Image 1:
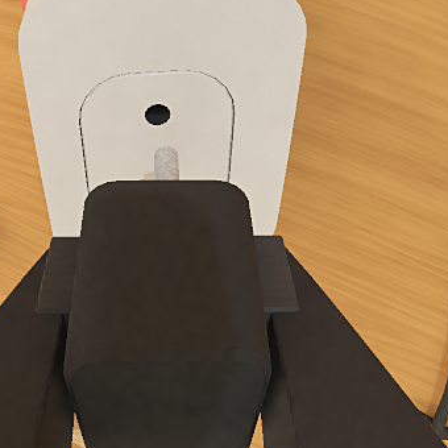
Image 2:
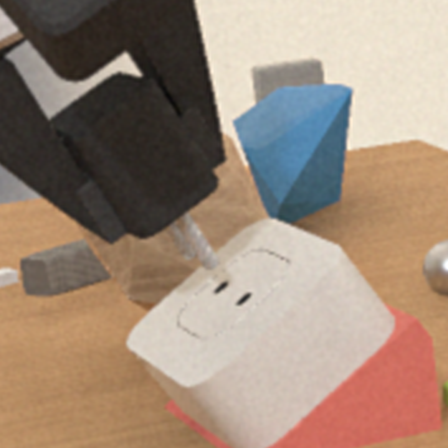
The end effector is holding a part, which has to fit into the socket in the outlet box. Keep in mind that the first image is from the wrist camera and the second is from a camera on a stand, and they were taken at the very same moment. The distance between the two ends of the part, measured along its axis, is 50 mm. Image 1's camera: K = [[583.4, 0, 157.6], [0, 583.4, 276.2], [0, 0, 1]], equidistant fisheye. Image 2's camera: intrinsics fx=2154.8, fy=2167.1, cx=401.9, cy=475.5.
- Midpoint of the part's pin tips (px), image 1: x=166, y=192
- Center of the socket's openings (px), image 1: x=158, y=152
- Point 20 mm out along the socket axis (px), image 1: x=167, y=218
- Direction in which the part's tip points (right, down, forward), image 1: [0.01, -0.76, 0.65]
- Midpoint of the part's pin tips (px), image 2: x=202, y=260
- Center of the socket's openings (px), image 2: x=232, y=293
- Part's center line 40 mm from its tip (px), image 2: x=117, y=133
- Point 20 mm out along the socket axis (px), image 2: x=186, y=235
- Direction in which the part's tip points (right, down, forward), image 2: [0.50, 0.76, 0.41]
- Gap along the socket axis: 11.7 mm
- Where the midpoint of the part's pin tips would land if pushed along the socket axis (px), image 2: x=229, y=294
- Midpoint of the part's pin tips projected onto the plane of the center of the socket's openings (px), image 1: x=161, y=156

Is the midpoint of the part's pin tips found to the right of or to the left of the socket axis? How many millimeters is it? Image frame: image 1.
Right, 0.5 mm

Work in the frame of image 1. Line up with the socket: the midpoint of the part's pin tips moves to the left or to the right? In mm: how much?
Left, 0.5 mm

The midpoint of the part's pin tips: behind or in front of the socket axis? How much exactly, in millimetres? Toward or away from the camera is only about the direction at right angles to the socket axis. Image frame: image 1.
Behind, 1.0 mm

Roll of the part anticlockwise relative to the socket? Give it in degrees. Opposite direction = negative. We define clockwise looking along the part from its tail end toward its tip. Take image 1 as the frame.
0

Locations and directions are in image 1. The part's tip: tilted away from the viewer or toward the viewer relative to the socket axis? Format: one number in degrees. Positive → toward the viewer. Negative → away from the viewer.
0

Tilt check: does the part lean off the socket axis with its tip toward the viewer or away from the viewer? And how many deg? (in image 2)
Toward, 1 degree

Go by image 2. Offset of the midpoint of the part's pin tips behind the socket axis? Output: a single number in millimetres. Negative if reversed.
0.8

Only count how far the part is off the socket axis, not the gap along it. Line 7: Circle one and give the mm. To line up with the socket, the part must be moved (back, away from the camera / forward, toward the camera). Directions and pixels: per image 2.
Forward, toward the camera, 0.8 mm
